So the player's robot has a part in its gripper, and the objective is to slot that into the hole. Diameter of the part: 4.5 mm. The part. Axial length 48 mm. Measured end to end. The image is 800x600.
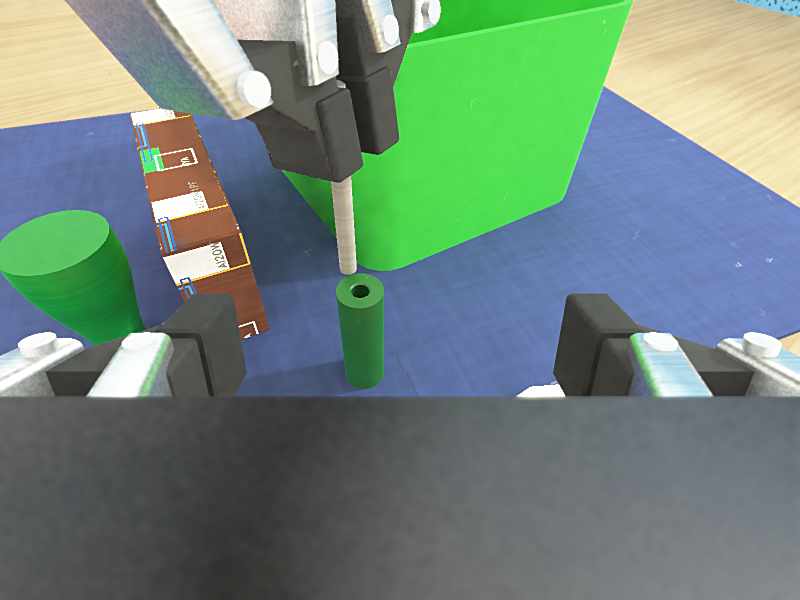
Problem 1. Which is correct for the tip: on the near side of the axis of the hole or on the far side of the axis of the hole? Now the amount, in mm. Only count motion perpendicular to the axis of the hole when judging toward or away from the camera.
Far side, 7 mm

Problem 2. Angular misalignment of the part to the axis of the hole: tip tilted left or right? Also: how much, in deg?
0.0 degrees

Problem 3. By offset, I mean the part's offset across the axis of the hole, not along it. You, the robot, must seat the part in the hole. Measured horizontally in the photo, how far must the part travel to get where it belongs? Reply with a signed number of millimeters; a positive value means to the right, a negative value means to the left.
+3 mm
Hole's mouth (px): [360, 290]
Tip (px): [348, 269]
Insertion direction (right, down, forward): [-0.03, 0.67, 0.74]
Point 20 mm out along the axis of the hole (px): [356, 229]

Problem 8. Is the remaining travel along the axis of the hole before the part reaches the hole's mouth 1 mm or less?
Yes
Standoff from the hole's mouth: 1 mm
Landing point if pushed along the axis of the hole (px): [348, 271]
